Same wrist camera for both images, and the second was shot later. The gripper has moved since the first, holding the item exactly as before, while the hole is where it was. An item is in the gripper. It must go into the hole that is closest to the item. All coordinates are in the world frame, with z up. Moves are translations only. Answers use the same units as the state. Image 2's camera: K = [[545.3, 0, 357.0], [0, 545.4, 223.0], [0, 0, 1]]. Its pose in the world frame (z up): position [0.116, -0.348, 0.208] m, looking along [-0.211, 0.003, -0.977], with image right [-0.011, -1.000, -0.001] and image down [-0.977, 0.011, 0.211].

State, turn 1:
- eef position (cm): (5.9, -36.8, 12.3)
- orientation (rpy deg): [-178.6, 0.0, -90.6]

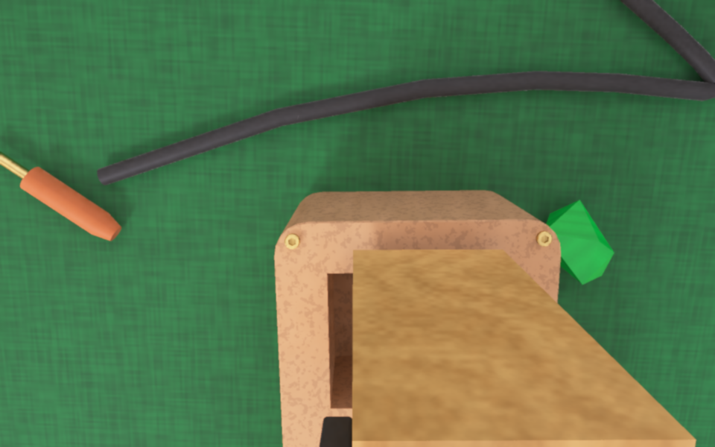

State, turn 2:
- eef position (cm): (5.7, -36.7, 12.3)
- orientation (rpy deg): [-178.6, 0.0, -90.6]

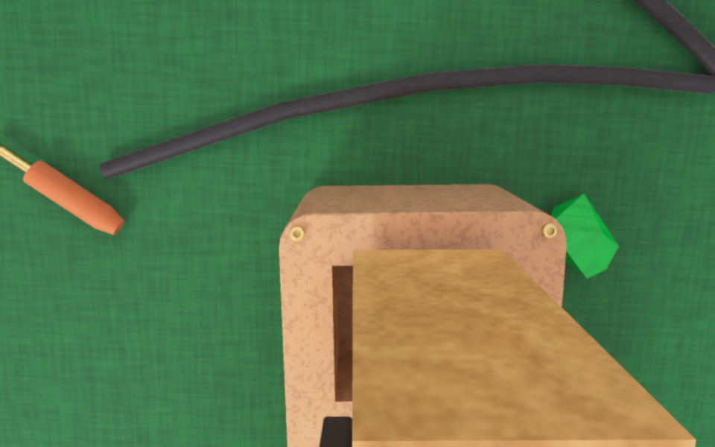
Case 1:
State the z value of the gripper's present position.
12.3

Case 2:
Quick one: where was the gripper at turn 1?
(5.9, -36.8, 12.3)

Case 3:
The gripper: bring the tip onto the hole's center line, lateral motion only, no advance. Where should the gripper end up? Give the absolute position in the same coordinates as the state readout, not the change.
(5.0, -36.2, 12.3)

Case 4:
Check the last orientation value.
[-178.6, 0.0, -90.6]

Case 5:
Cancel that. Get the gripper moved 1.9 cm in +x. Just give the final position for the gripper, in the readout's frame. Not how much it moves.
(7.6, -36.7, 12.3)
